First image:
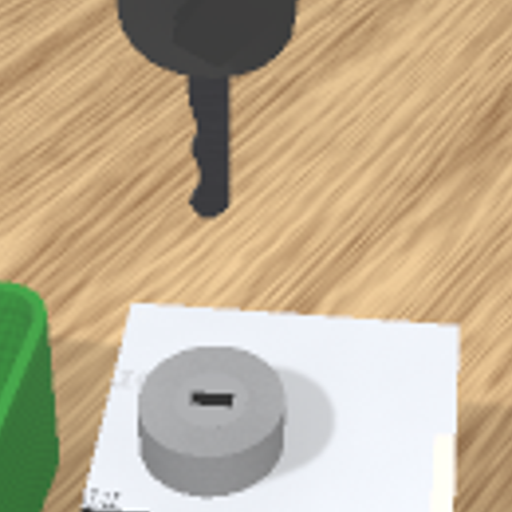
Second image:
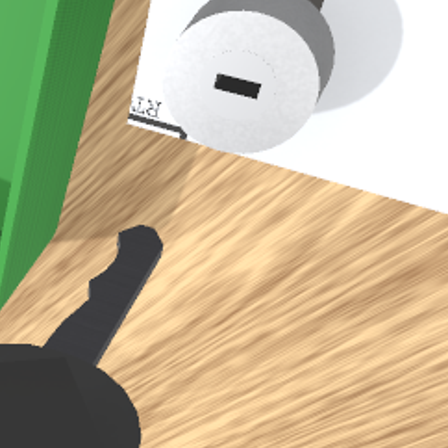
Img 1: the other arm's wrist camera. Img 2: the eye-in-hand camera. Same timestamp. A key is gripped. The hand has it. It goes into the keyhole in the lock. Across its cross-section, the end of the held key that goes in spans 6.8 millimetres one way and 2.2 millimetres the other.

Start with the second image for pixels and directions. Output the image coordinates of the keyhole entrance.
[237, 86]
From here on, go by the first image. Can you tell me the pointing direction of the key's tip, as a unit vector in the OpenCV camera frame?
[-0.08, 0.82, 0.57]
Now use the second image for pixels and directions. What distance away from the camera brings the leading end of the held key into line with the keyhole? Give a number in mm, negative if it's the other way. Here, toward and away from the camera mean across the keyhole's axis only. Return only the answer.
0
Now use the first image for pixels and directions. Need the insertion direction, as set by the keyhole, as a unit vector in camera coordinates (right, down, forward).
[-0.08, 0.81, 0.58]
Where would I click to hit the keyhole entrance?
[211, 399]
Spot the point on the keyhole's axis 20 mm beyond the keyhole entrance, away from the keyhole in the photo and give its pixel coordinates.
[210, 318]
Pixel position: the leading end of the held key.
[209, 214]
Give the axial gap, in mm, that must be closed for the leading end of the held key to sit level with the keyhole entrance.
44 mm
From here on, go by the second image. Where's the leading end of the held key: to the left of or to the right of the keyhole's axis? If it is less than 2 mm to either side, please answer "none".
none
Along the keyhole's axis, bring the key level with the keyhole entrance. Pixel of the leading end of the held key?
[236, 86]
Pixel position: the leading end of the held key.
[146, 232]
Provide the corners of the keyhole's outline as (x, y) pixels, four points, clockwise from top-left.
[217, 72], [261, 83], [256, 99], [213, 88]
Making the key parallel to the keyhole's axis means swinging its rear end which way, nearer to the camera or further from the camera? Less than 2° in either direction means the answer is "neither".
neither
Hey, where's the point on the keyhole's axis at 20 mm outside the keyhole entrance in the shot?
[199, 146]
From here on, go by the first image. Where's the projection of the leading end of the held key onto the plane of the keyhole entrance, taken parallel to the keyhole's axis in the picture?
[211, 399]
